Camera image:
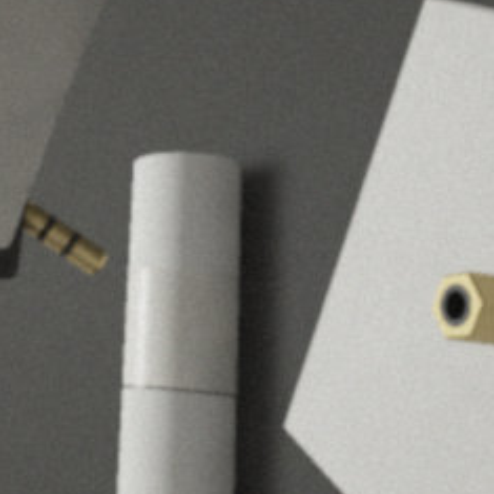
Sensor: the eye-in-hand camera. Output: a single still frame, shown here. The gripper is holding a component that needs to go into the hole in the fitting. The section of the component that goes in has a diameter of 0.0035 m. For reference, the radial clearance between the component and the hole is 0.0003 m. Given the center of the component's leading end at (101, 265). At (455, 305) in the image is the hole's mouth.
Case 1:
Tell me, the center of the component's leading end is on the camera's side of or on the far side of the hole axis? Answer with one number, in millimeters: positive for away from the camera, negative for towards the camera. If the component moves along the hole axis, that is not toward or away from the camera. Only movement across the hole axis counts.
1.7
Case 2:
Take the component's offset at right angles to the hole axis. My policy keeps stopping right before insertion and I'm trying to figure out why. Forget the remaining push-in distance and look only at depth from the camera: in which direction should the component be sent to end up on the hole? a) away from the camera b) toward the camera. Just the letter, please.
b
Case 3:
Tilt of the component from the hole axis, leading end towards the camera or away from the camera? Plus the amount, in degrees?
16 deg towards
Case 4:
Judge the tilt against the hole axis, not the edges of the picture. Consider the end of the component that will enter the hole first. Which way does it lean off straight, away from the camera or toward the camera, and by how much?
Toward the camera, 16°
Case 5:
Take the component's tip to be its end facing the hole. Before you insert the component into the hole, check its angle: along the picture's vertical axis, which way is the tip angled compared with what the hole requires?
Down
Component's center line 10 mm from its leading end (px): (34, 220)
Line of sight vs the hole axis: 50 deg
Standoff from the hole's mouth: 49.7 mm
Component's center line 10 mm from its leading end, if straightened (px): (25, 254)
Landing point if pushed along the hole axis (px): (445, 312)
